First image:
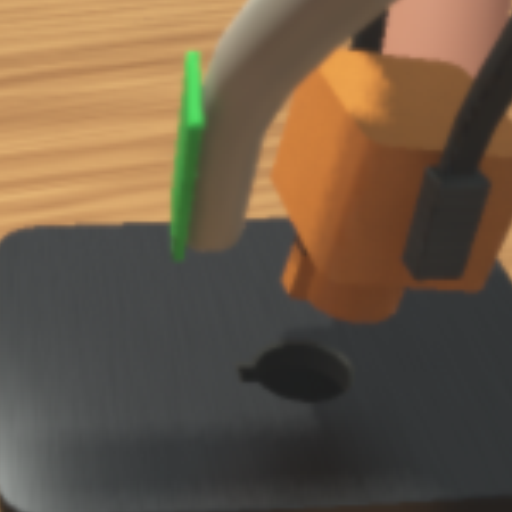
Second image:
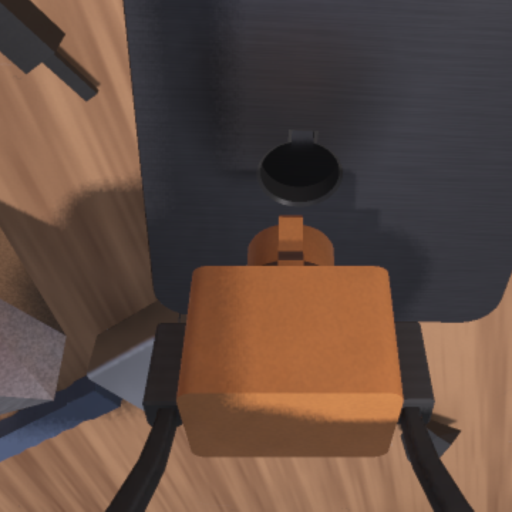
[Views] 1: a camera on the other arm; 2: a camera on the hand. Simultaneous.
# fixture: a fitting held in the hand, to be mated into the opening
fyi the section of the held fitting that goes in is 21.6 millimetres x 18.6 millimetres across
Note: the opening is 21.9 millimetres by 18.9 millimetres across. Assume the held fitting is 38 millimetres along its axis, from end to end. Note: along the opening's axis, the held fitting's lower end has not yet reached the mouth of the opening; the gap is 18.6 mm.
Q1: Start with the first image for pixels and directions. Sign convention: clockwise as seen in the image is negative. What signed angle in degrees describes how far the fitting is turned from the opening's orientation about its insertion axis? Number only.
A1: 3.2

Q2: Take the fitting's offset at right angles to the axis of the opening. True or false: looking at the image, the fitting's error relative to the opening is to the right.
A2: True

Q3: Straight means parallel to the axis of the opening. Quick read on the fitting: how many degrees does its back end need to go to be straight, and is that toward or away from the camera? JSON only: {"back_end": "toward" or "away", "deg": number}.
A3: {"back_end": "toward", "deg": 2.9}

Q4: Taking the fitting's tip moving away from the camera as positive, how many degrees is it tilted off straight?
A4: -2.9°
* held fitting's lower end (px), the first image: (346,295)
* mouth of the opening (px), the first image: (302,369)
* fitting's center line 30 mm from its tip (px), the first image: (401,145)
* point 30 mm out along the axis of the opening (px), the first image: (325,237)
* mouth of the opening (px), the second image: (299,175)
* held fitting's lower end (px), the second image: (290,248)
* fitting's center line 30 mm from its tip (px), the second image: (290,383)
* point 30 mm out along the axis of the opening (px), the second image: (302,272)
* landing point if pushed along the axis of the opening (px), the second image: (290,191)
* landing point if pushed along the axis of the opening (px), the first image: (331,374)

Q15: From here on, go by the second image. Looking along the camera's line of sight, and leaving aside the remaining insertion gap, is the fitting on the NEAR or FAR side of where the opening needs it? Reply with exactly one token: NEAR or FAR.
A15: FAR

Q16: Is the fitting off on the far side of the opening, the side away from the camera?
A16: Yes
